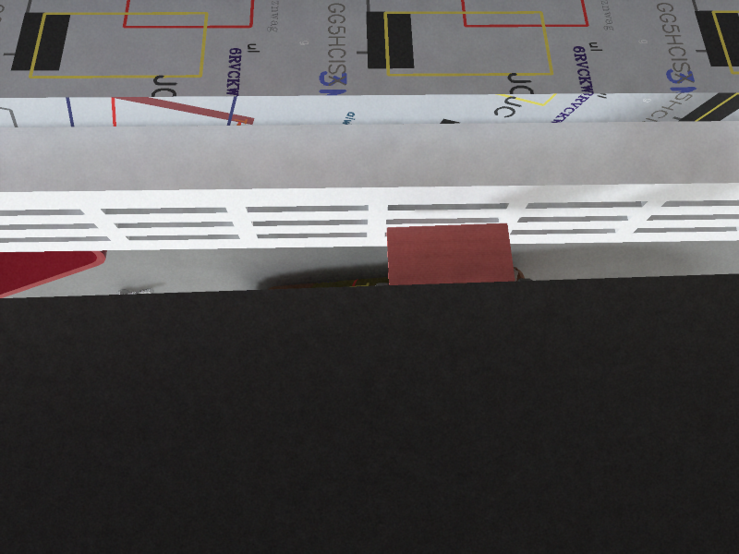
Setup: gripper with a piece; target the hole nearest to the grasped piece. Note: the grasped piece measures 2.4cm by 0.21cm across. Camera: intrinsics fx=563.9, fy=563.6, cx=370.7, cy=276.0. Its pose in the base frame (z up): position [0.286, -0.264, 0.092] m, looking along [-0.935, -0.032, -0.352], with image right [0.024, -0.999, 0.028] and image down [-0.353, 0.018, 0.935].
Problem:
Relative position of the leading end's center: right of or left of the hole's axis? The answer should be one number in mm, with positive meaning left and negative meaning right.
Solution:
0.6
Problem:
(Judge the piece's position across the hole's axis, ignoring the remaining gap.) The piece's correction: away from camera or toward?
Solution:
Toward the camera.
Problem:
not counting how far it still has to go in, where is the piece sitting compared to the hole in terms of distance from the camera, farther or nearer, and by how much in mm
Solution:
farther, 0.7 mm
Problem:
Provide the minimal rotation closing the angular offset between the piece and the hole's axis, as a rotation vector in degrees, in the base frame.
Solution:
[0, -1, 0]
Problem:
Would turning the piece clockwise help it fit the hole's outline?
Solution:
Yes.
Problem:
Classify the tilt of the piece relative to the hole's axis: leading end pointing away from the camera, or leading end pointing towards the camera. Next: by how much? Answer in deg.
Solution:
1 deg away
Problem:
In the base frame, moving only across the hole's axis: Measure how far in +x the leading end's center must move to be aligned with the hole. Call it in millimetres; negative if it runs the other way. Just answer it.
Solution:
0.8
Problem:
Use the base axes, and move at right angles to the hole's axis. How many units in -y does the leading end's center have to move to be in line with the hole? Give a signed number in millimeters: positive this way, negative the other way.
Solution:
0.5
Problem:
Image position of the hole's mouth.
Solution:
[447, 206]
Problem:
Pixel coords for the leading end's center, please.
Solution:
[446, 227]
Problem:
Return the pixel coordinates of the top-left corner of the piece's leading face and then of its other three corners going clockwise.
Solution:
[386, 226], [507, 222], [505, 227], [386, 231]
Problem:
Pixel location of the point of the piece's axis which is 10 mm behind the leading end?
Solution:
[450, 273]
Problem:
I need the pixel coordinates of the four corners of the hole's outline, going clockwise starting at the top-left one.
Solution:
[387, 204], [509, 203], [506, 209], [387, 210]
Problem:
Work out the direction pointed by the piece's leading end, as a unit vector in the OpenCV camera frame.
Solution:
[-0.03, -0.93, 0.37]
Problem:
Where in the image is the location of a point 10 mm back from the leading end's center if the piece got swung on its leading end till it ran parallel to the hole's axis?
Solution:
[450, 273]
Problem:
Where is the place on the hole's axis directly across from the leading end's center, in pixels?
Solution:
[449, 225]
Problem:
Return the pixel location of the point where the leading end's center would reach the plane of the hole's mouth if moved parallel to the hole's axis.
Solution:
[444, 208]
